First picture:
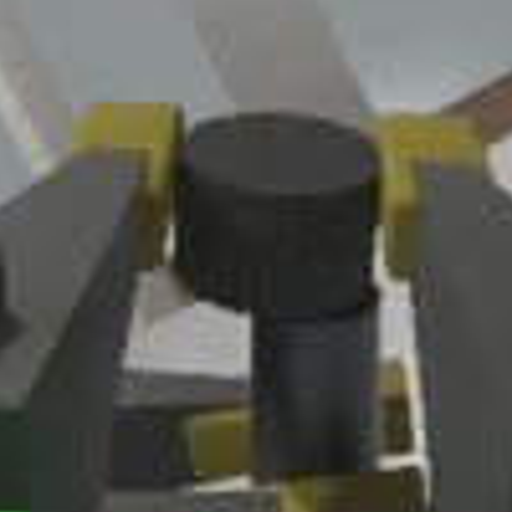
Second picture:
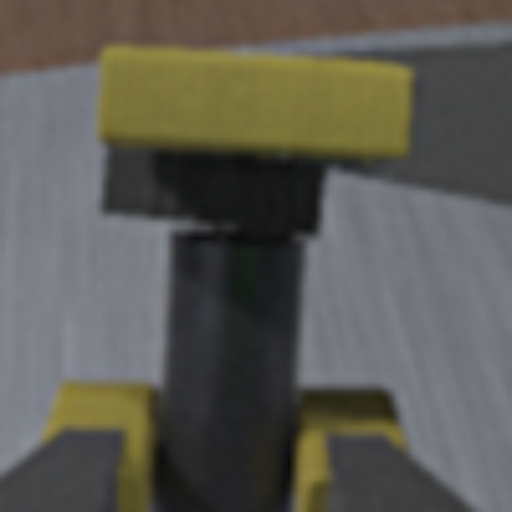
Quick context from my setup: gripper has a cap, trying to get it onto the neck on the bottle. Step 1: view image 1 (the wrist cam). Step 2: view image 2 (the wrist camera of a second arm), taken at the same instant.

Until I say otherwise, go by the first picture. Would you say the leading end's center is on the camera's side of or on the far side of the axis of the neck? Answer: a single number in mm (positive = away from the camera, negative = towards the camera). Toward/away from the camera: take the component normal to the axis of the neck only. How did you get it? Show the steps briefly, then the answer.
The first picture: leading end at (272, 269), neck at (315, 291)
The second picture: leading end at (209, 225), neck at (239, 235)
Let g be the gap along the axis, d the offset away from the first picture's camera, and s the offset to the right in the first picture
s ≈ -3.9 mm
In the first picture it looks 1.9 mm out along the axis: 0.9 g + 0.44 d + 0.01 s = 1.9
In the second picture it looks -2.5 mm across the axis (right is positive): -1.0 d = -2.5
Solving: g = 0.9 mm, d = 2.5 mm
Final answer: 2.5
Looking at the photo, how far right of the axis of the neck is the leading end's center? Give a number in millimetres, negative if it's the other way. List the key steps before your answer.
Leading end at (272, 269), neck at (315, 291)
Gap along the axis ≈ 1.0 mm
Pushed straight on, it lands at (272, 279)
Its miss has a component of 43.1 px left
Scale that way ≈ 11.19 px/mm
Offset = 43.1 / 11.19 = 3.9 mm
Final answer: -3.9
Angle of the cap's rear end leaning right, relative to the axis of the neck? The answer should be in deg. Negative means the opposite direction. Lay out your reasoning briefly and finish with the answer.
Leading end at (272, 269)
10 mm back along its center line: (280, 168)
If it were straight, that would be at (271, 166)
The difference has a component of 8.9 px right
At about 11.46 px/mm, that's 8.9 / 11.46 = 0.8 mm
Its rear end leans asin(0.8 / 10) = 5° that way, so its leading end points left
Final answer: 5
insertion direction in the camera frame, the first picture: [-0.01, 0.95, 0.32]
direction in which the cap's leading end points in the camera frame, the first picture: [-0.09, 0.93, 0.36]
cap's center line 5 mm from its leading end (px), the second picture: (216, 164)
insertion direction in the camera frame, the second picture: [-0.07, 0.98, 0.20]
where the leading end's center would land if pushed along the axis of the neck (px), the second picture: (208, 237)
